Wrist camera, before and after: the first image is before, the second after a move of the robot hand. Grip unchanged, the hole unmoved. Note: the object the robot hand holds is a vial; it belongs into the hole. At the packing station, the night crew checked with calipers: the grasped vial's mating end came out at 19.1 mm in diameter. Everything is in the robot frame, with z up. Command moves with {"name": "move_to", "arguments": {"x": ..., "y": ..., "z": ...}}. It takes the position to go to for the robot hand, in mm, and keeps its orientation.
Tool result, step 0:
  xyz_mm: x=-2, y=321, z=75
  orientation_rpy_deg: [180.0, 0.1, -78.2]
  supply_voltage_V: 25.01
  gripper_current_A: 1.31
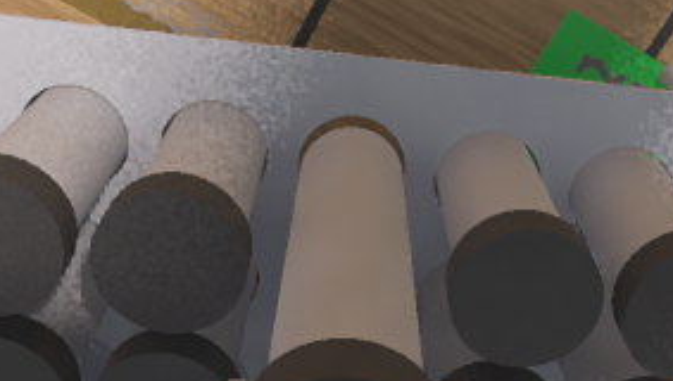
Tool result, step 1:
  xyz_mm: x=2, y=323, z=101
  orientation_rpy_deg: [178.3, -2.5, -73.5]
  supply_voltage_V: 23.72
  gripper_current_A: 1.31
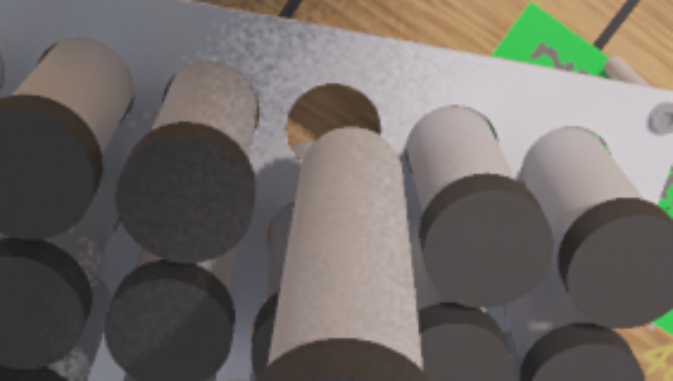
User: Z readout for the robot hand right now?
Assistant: 101
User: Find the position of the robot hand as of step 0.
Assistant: x=-2, y=321, z=75
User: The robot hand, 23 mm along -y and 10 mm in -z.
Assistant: {"name": "move_to", "arguments": {"x": 2, "y": 300, "z": 91}}
